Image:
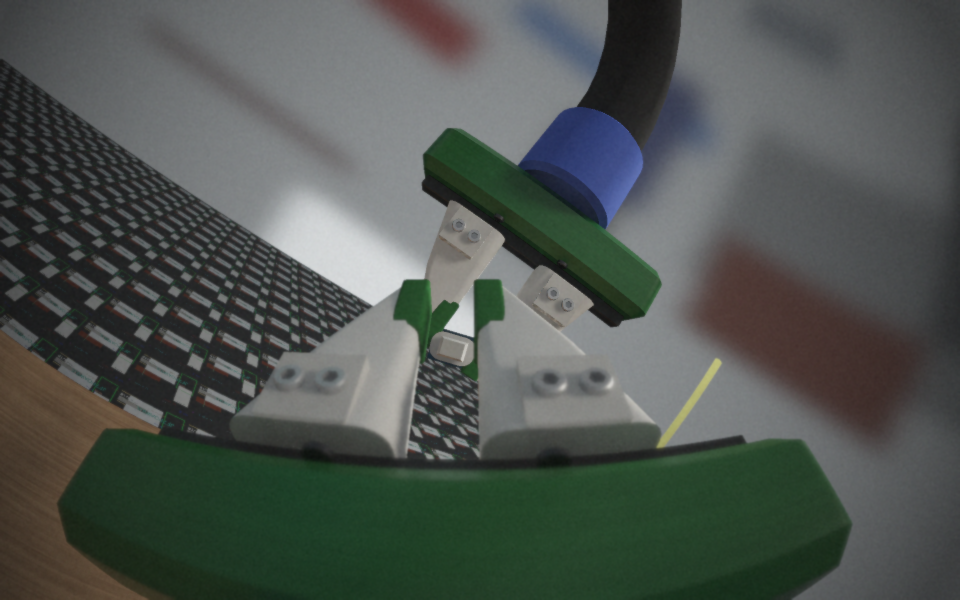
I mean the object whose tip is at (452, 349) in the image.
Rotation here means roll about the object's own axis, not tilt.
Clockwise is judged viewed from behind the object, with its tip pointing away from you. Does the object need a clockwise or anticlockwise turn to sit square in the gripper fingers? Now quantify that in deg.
Anticlockwise, 20°
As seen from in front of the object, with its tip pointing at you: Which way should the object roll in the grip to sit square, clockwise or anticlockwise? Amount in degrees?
Clockwise, 20°
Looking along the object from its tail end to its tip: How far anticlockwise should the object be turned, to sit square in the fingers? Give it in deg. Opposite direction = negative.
+20
